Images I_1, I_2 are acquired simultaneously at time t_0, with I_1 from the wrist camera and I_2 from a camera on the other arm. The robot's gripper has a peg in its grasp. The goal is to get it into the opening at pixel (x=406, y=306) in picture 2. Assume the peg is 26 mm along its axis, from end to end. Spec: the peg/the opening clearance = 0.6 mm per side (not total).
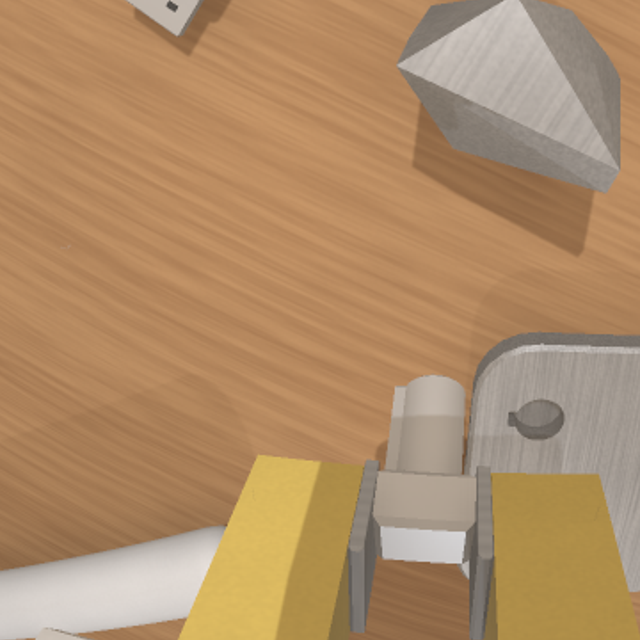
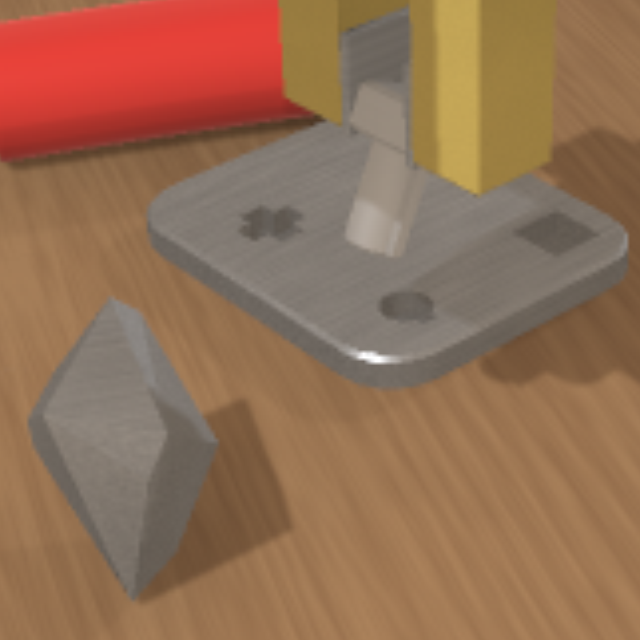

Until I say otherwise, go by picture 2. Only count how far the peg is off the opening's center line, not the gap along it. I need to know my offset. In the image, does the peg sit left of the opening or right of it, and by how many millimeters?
Left of it, 6 mm
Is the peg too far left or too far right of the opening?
left
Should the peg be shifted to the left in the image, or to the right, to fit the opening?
It should be shifted to the right.
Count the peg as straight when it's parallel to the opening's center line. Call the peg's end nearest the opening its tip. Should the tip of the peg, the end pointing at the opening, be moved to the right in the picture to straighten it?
Yes
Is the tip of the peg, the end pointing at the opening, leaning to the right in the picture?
No
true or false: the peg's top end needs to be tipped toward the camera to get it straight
true
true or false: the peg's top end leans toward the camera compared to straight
false
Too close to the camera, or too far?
Too close.
